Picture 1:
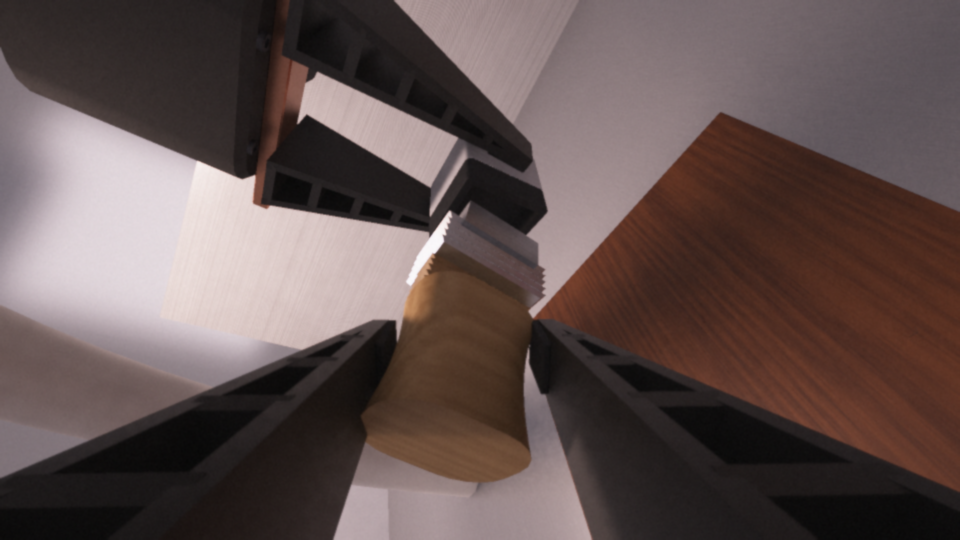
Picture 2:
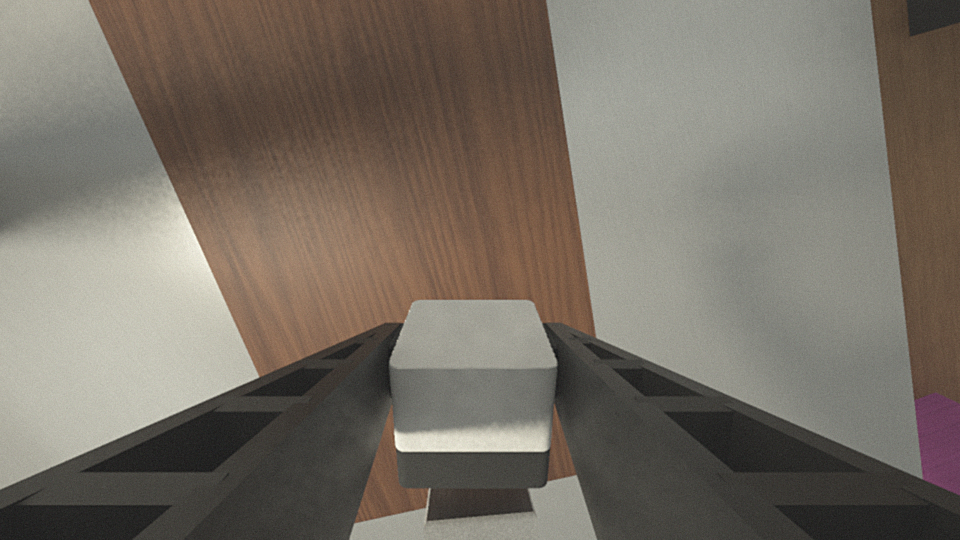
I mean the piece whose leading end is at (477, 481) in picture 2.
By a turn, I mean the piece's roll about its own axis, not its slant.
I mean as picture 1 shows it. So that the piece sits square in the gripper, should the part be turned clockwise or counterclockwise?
Counterclockwise
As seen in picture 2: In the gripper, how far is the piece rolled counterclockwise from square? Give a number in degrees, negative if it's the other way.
31
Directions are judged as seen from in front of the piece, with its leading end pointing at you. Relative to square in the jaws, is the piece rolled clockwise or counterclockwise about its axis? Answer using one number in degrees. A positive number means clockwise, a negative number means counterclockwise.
-31
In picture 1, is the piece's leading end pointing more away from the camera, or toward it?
Away
